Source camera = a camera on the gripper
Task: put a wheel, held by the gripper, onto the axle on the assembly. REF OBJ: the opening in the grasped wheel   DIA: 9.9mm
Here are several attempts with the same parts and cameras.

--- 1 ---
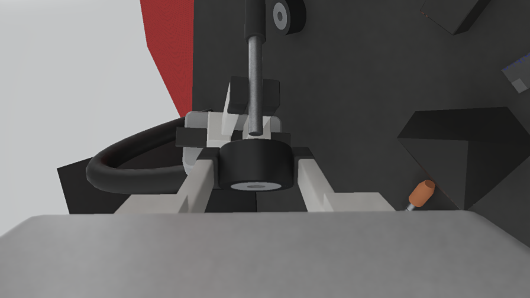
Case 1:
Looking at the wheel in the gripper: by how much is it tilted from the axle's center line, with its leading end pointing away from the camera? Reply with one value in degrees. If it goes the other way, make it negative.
0
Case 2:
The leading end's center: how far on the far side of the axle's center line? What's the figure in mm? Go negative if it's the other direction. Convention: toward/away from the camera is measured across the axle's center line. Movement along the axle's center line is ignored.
0.0
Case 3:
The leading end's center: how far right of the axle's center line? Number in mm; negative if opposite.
0.0
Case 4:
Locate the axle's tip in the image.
(255, 133)
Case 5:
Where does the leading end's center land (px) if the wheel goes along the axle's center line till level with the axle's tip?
(255, 133)

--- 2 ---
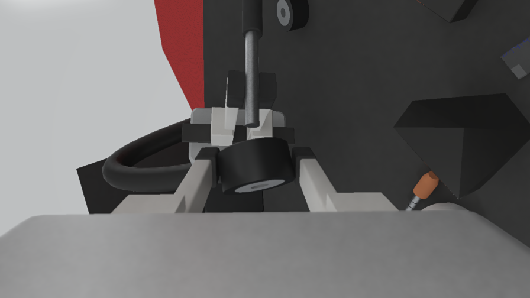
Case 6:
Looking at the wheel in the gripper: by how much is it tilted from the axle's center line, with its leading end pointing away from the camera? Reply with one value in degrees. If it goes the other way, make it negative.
0
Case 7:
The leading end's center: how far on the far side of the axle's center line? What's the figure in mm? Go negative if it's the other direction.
-3.4
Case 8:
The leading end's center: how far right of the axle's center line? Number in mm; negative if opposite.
-0.1
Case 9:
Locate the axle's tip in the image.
(252, 125)
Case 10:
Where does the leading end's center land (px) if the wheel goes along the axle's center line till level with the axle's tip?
(252, 123)

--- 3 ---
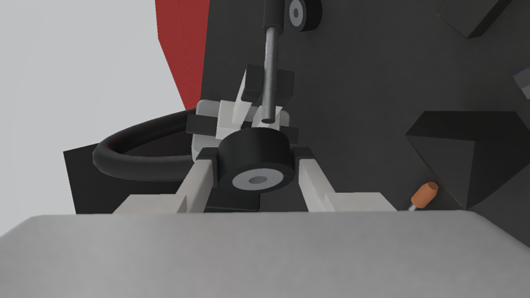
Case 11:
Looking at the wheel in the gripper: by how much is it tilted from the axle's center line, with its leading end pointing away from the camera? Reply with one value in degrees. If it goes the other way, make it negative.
14
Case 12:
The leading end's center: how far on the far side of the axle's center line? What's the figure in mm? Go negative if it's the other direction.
-1.3
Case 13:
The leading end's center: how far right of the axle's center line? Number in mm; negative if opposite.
-7.3
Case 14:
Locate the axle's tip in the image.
(268, 121)
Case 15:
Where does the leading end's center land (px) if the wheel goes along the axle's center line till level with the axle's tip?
(255, 119)
